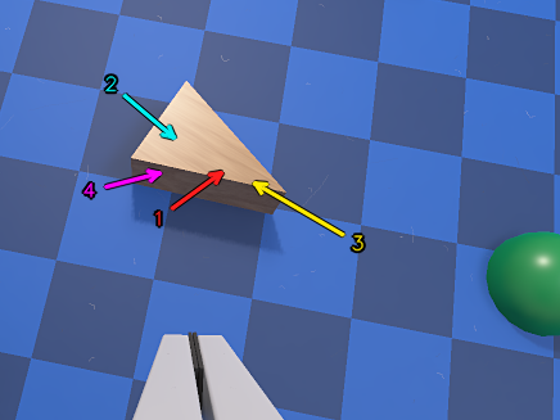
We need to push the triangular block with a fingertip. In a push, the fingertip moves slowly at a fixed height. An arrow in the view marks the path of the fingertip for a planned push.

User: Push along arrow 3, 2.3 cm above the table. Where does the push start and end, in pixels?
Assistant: From (342, 234) to (255, 183)

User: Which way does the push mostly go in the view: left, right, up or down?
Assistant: left

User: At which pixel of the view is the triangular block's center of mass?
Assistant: (197, 156)

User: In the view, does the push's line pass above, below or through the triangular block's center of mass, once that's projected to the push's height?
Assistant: Through it

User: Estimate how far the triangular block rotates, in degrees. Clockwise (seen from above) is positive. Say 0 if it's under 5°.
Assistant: 0
